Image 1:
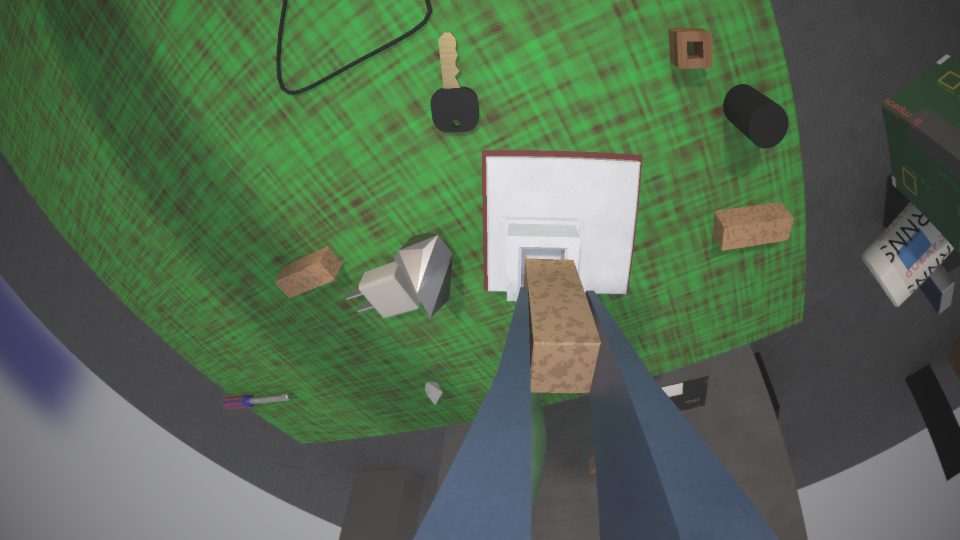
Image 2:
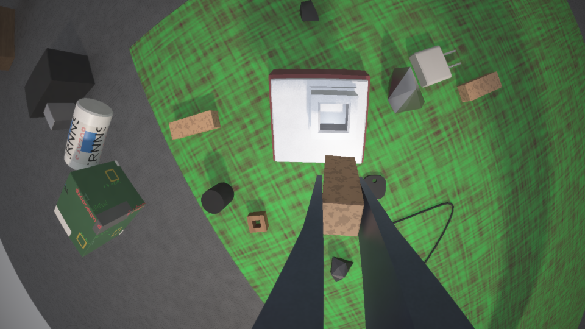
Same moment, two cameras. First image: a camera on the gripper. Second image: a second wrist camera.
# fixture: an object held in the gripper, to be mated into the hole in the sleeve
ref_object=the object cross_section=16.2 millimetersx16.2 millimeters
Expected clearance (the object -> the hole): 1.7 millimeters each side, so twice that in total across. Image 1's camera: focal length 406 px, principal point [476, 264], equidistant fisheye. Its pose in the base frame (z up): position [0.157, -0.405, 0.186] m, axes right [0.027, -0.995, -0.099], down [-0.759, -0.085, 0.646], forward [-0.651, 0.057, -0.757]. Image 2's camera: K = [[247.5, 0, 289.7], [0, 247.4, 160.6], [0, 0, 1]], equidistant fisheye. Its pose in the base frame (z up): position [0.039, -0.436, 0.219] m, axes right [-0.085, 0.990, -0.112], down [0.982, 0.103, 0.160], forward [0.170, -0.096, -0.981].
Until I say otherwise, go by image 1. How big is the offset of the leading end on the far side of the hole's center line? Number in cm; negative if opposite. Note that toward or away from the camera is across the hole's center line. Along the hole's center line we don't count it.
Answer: -1.60

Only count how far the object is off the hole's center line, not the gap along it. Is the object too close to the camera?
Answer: Yes.

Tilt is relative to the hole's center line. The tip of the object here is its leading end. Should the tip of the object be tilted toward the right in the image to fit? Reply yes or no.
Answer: yes

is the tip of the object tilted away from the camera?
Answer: no

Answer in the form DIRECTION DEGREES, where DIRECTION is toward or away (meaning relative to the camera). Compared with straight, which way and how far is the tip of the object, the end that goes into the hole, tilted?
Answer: toward 3

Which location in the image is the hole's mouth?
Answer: [542, 270]

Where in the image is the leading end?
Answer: [547, 280]

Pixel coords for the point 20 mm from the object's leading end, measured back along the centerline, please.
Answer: [553, 311]

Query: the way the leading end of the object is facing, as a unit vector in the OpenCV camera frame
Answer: [0.06, -0.43, 0.90]

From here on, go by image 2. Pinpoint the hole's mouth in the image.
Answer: [334, 117]

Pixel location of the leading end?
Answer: [338, 169]

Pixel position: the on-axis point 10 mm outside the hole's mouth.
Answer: [335, 122]

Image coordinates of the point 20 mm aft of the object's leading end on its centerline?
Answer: [339, 186]

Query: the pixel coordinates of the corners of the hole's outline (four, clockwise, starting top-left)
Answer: [320, 104], [348, 104], [347, 131], [319, 130]

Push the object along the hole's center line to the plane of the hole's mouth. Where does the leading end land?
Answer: [334, 139]

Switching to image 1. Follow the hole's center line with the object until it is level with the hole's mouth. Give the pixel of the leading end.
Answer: [542, 237]
